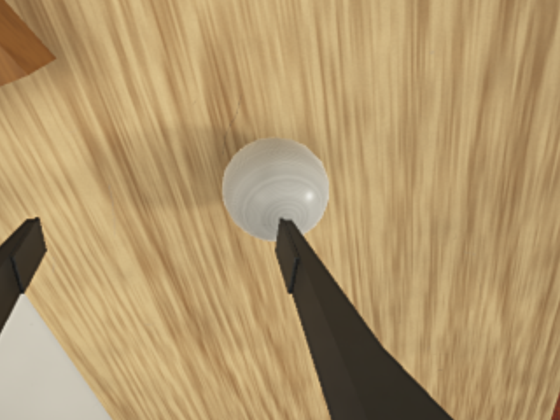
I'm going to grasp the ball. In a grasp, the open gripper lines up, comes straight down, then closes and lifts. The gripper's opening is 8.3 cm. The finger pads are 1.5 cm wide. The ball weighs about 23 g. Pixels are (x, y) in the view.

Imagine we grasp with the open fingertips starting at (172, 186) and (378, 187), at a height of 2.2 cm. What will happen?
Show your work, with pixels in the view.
Way in: clear.
The fingers overlap it by 2.0 cm from their tips.
Width at the pads: 4.1 cm
Once gripped, the pads press on it about 10° from head-on.
Weight: about 23 g
Center of mass: (273, 188), 0.2 cm horizontally from the middle of where it's gripped
The pads can hold that.
Answer: It's held firmly, and lifts cleanly.
